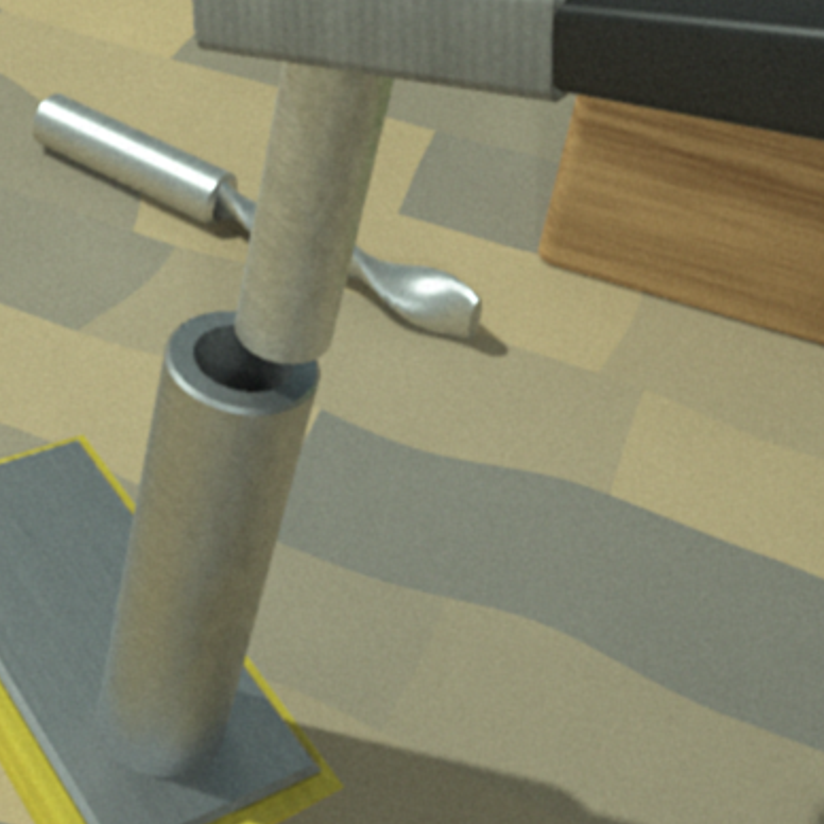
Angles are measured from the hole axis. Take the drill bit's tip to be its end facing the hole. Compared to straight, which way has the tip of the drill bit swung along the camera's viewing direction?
Away from the camera
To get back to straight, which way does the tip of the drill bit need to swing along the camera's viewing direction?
Toward the camera
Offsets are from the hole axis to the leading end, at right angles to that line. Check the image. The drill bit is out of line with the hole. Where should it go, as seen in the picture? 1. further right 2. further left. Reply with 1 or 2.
2
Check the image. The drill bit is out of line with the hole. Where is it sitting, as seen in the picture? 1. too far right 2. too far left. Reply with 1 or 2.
1
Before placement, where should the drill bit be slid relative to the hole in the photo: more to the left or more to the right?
It should be slid more to the left.
